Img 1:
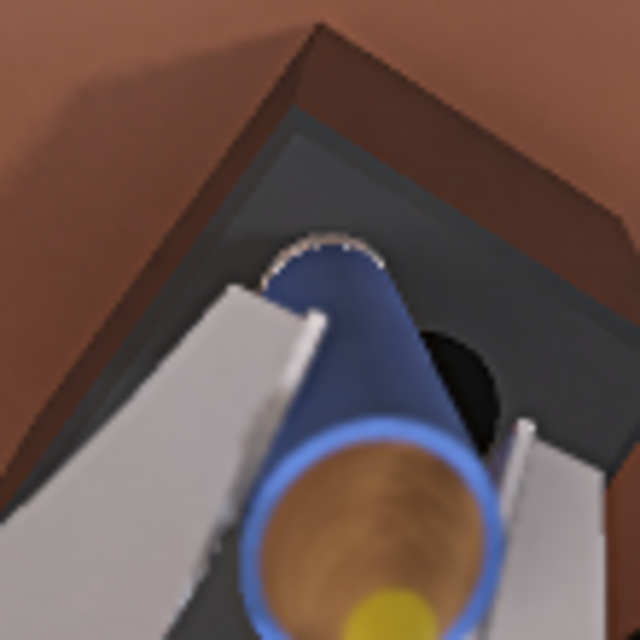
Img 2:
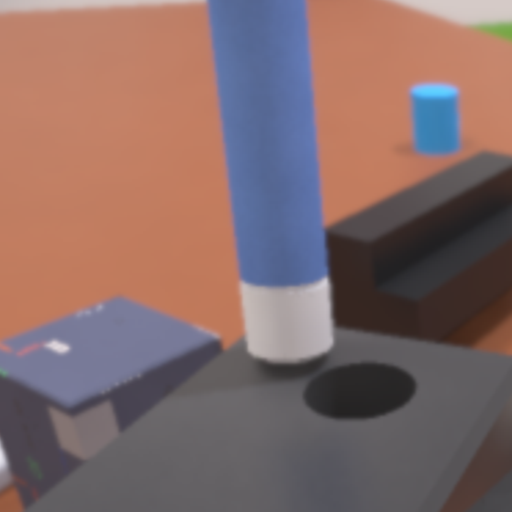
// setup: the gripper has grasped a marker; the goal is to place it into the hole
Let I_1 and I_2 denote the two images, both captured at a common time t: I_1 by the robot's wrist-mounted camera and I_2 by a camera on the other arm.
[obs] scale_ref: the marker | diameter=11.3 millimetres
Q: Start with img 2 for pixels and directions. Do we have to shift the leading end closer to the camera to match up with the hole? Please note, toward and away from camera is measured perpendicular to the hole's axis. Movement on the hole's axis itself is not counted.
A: yes
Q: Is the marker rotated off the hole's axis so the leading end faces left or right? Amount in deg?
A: left, 3°
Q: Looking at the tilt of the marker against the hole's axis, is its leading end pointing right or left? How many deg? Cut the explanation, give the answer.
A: left, 3°
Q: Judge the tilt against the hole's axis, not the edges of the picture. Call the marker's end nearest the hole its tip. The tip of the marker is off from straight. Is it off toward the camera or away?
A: toward
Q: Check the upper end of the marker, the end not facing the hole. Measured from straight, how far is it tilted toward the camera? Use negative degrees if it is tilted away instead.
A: -7°
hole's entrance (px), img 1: (414, 414)
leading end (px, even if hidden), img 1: (325, 298)
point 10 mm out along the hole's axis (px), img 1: (415, 451)
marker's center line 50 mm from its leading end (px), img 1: (343, 391)
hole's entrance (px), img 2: (360, 389)
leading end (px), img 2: (291, 351)
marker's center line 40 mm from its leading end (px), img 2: (261, 48)
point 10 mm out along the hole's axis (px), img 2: (353, 323)
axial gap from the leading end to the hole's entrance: 1 mm
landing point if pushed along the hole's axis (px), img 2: (292, 359)
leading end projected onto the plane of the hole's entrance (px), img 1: (326, 294)
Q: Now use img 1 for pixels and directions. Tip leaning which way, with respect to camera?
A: Away from the camera.
